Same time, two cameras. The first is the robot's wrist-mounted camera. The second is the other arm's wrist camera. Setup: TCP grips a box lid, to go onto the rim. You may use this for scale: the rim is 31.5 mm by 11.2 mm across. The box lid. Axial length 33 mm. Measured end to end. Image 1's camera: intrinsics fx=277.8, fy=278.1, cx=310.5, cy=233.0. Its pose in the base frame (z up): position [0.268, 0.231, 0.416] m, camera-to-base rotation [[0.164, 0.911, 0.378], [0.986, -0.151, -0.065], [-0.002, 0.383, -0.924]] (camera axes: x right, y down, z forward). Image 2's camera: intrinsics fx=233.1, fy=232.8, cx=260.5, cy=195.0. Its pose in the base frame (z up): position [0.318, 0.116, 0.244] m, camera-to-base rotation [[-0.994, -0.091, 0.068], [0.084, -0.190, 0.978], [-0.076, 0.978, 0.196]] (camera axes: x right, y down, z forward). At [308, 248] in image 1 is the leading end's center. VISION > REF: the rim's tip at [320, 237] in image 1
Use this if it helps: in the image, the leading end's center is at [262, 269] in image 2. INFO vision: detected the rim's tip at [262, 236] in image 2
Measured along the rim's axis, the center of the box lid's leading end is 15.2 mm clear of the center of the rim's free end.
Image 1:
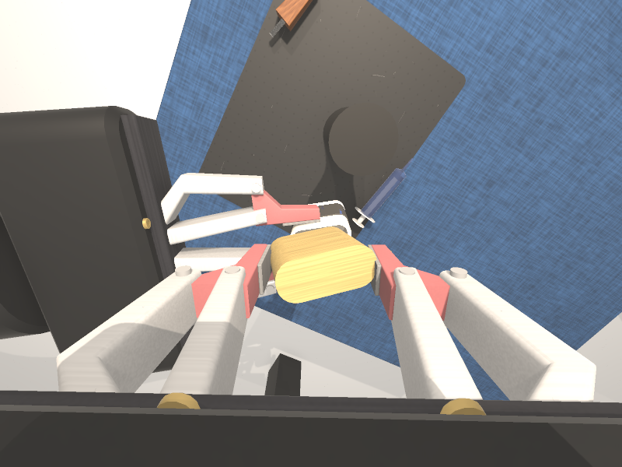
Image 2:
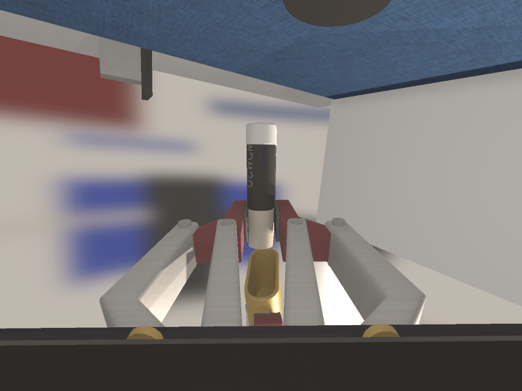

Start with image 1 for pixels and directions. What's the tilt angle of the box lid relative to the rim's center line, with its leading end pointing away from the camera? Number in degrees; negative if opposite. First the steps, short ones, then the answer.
Leading end at [308, 248]
30 mm back along its center line: [325, 270]
If it were straight, that would be at [305, 279]
The difference has a component of 8.3 px closer to the camera
At about 2.55 px/mm, that's 8.3 / 2.55 = 3.3 mm
Its back end leans asin(3.3 / 30) = 6° that way, so its leading end points farther from the camera
Final answer: 6

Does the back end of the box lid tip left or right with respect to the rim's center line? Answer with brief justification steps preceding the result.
Leading end at [308, 248]
30 mm back along its center line: [325, 270]
If it were straight, that would be at [305, 279]
The difference has a component of 19.8 px right
At about 2.83 px/mm, that's 19.8 / 2.83 = 7.0 mm
Its back end leans asin(7.0 / 30) = 13° that way, so its leading end points left
Final answer: Right

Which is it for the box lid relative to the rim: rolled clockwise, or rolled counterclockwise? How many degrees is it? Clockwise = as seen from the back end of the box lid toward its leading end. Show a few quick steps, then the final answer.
Across its leading end, its midline runs from [269, 256] to [345, 239]
Matched to the rim, that would run from [269, 257] to [345, 239]
So it's rolled about 0°
Final answer: 0°

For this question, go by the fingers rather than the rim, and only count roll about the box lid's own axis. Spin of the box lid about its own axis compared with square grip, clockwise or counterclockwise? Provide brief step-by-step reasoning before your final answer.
Across its leading end, its midline runs from [269, 256] to [345, 239]
Square in the fingers, that would run from [268, 250] to [346, 245]
So it's rolled about 9° counterclockwise
Final answer: Counterclockwise
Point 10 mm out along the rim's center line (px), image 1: [320, 243]
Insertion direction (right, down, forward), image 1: [0.03, -0.32, 0.95]
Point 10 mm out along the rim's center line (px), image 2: [262, 255]
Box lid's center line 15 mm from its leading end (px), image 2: [265, 292]
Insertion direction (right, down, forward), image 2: [0.00, -0.98, -0.18]
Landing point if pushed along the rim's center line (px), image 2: [263, 240]
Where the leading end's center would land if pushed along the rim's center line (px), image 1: [309, 237]

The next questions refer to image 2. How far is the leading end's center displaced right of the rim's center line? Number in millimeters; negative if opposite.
0.3

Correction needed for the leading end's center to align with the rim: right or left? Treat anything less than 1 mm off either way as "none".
none
